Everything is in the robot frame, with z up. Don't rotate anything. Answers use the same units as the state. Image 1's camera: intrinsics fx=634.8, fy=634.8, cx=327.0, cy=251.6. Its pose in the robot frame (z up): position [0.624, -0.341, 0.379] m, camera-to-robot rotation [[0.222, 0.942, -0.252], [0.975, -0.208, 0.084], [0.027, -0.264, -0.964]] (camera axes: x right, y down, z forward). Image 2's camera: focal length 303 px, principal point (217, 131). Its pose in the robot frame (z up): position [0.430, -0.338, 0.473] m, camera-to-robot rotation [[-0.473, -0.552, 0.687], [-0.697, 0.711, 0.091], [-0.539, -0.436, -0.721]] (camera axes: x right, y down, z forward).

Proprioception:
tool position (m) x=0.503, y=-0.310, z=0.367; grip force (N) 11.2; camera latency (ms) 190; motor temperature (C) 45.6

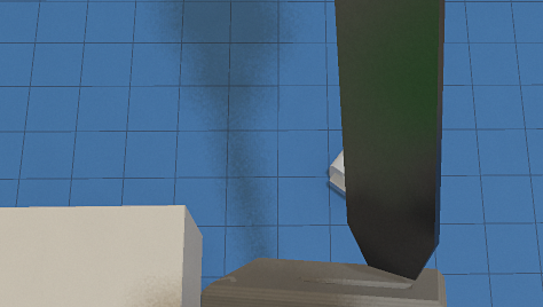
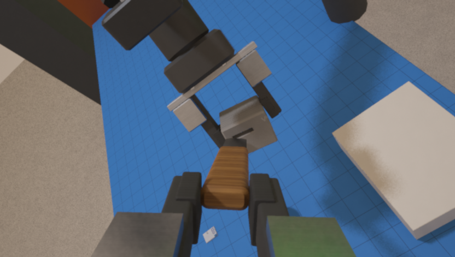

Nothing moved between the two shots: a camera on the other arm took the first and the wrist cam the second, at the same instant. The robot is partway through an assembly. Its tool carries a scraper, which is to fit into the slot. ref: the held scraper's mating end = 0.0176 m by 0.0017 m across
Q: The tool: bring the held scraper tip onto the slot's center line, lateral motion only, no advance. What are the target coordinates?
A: x=0.501, y=-0.316, z=0.366
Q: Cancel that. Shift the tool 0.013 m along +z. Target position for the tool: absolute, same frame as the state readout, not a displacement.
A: x=0.503, y=-0.310, z=0.380
